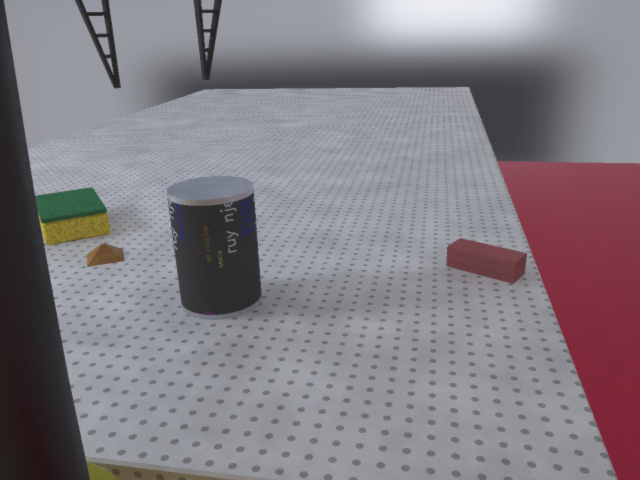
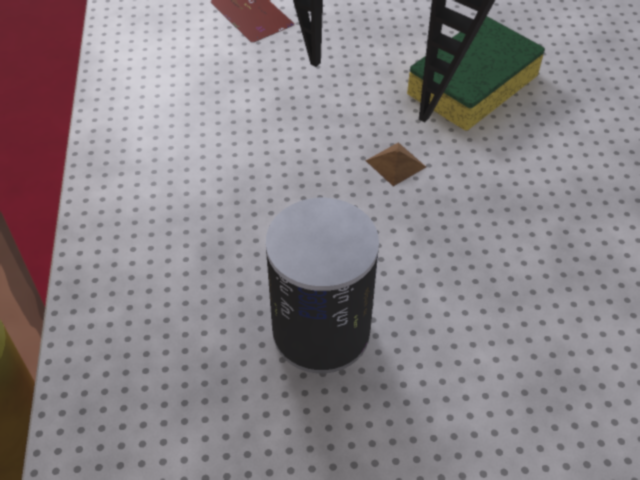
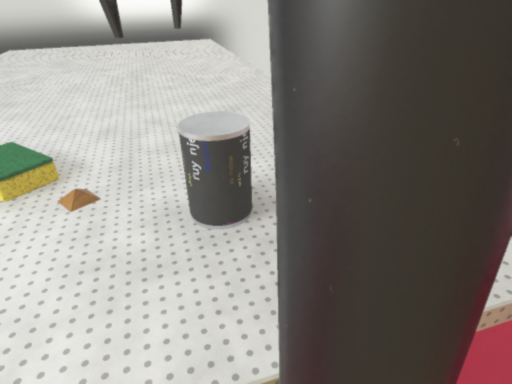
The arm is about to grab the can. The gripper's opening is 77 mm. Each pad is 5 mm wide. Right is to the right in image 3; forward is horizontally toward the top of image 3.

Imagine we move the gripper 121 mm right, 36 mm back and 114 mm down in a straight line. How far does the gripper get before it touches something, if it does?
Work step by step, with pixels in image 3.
Path of the gripper's tip: [151, 32] to [278, 156]
Height above the table: 194 mm to 79 mm
Nothing is in the way.
Answer: All the way
